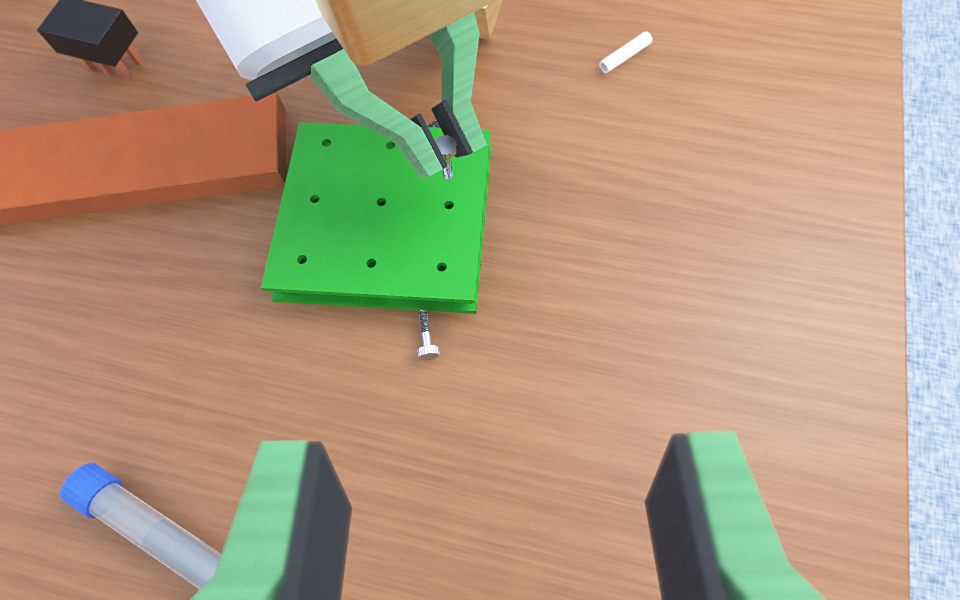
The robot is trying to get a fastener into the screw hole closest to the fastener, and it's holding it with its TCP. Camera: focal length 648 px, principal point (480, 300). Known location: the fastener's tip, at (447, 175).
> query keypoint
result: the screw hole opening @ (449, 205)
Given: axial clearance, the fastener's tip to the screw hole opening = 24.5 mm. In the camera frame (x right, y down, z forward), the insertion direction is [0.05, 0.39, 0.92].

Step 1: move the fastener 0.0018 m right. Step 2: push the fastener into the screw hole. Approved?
Not yet. That move goes the wrong way. Swing the fastener's upper end 2.4° left, pivoting on its leading end. Move the fastener 0.0018 m left. Then guide it straight in.
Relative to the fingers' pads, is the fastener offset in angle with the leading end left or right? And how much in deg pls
left, 3.4°
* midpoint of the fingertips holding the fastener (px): (452, 161)
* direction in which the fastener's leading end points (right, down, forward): [0.01, 0.39, 0.92]
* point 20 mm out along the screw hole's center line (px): (444, 181)
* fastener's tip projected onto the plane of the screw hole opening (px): (452, 205)
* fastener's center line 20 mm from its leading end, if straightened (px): (443, 147)
